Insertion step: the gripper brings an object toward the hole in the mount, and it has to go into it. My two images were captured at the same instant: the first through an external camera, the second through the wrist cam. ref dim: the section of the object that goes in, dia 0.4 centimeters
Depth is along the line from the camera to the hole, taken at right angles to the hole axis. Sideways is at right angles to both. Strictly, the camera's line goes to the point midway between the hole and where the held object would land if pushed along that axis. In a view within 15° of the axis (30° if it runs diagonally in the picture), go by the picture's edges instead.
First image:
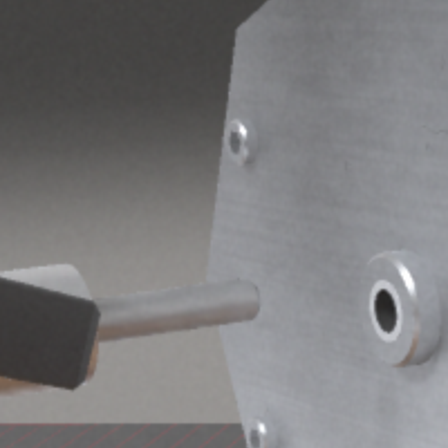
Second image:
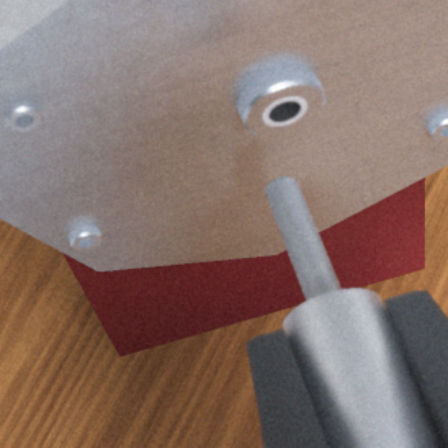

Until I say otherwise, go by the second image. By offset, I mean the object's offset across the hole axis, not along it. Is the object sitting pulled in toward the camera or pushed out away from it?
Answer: Pulled in toward the camera, 2.7 mm.

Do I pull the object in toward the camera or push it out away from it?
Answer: Push it out away from the camera, 2.7 mm.

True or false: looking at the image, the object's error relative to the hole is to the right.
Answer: False
